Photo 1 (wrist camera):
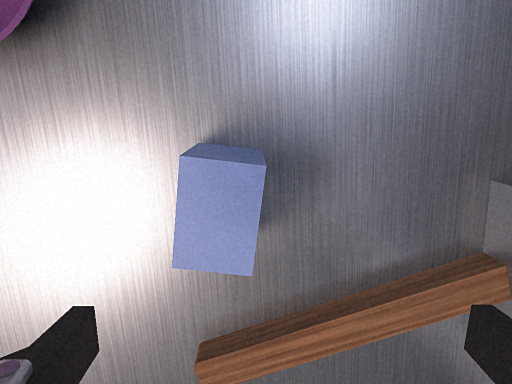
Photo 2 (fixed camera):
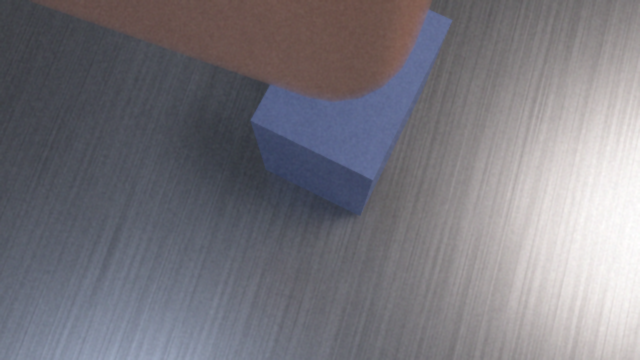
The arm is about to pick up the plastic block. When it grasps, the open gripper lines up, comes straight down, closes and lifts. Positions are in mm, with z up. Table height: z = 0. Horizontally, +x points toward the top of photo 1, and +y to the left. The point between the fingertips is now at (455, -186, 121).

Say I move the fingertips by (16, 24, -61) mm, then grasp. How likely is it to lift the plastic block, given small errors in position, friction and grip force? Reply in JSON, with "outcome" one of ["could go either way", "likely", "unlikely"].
{"outcome": "unlikely"}

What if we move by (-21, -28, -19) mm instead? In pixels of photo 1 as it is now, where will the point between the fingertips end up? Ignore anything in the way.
(354, 343)

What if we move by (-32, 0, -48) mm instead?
(272, 323)

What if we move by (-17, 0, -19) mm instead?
(278, 337)

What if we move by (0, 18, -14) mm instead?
(226, 301)

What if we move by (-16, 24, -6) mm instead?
(206, 359)

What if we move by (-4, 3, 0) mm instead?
(274, 340)

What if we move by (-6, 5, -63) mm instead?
(260, 257)
